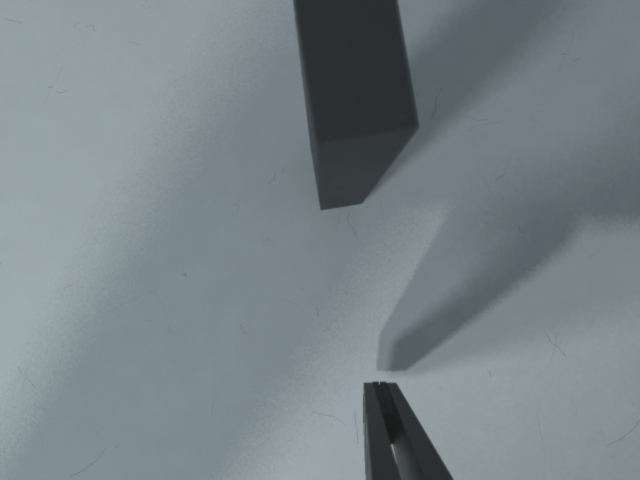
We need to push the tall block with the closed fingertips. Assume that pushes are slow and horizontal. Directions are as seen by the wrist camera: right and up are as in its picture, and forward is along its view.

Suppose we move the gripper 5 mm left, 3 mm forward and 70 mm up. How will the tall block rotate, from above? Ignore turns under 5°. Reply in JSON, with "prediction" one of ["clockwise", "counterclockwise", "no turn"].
{"prediction": "counterclockwise"}
